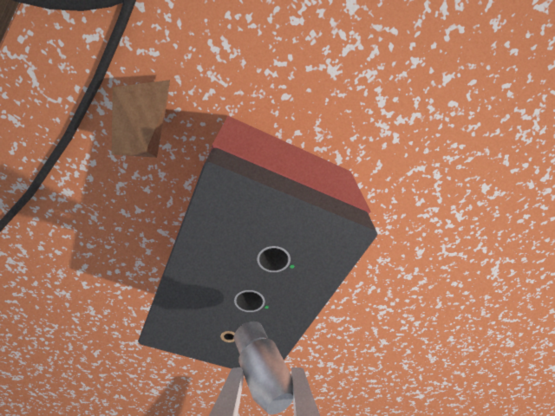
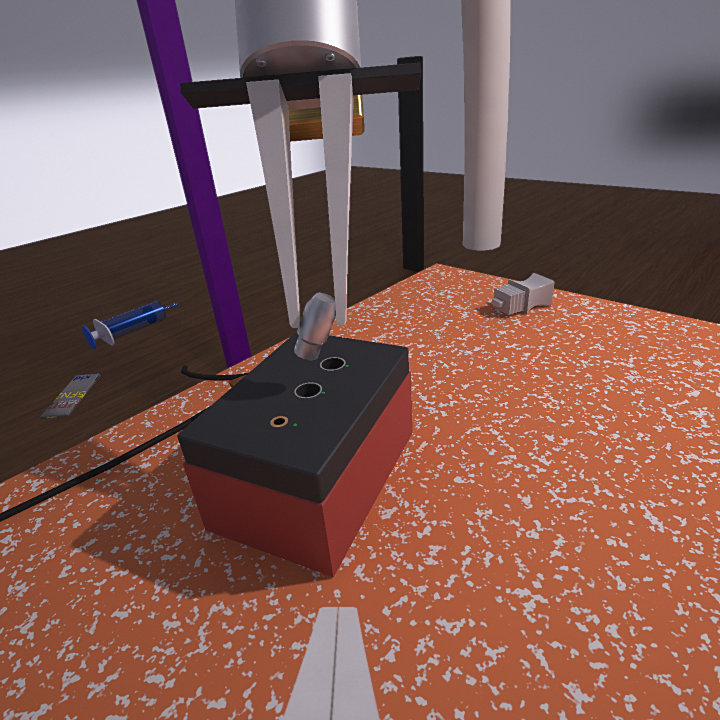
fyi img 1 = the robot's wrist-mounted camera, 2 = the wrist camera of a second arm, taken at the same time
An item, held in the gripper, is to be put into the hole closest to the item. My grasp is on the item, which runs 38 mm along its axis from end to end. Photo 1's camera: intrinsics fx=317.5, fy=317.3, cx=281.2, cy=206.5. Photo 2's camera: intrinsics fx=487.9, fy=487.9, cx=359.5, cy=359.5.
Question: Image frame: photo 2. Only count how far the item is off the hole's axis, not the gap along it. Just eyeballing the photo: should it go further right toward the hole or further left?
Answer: It should go further left.
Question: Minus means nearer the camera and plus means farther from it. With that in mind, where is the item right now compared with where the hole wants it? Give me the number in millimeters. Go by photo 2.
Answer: +3.2 mm
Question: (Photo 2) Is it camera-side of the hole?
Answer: No.
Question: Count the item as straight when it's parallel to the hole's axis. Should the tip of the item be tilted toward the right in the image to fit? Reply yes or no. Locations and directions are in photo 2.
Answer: yes
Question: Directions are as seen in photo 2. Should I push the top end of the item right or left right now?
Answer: Left
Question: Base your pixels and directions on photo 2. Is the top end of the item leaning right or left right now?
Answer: Right
